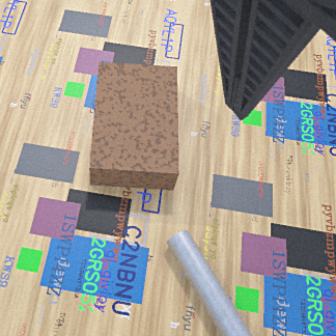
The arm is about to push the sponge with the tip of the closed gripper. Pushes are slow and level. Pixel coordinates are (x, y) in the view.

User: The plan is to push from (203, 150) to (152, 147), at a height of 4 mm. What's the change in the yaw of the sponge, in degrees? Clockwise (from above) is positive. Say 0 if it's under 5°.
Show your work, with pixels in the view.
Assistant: In the view, it goes mostly left.
The center of mass is at (134, 123). Projected to the push's height, it's at (134, 130).
The push's line passes below the center of mass.
Pushing left, below the center of mass, turns it clockwise.
Answer: 15
